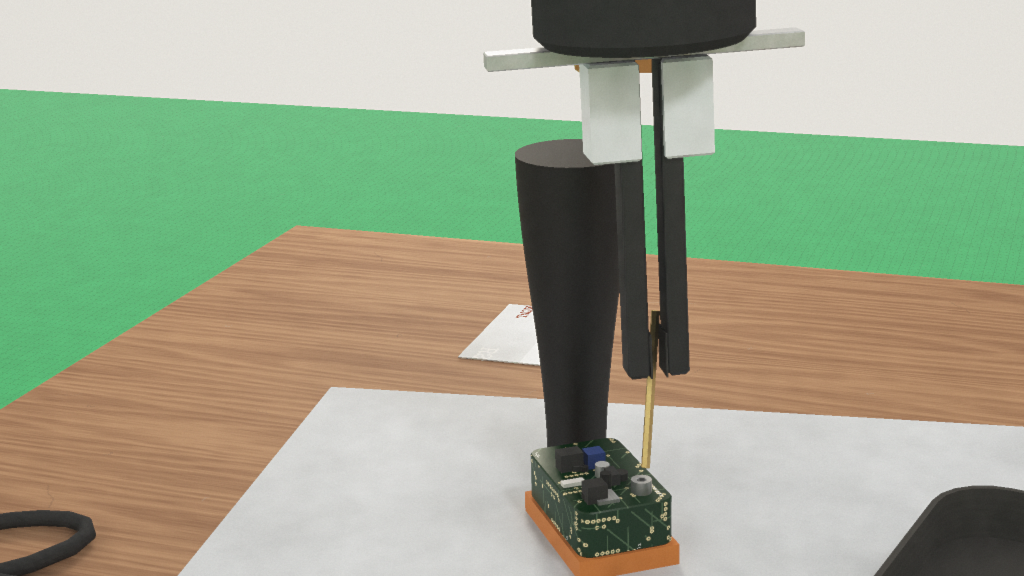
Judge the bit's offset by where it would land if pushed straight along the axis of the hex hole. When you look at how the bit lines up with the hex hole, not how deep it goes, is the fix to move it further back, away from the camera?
Yes

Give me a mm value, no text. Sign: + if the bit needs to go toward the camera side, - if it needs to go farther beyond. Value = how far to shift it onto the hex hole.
-4.1

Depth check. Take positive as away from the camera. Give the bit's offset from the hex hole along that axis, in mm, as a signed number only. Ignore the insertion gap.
-4.1

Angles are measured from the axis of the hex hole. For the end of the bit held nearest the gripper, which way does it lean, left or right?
right

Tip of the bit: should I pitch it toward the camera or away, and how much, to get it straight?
Away, 18°

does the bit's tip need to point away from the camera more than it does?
yes

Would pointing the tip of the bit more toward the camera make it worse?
Yes

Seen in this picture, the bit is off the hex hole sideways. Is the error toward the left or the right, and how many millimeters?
Toward the right, 1.6 mm
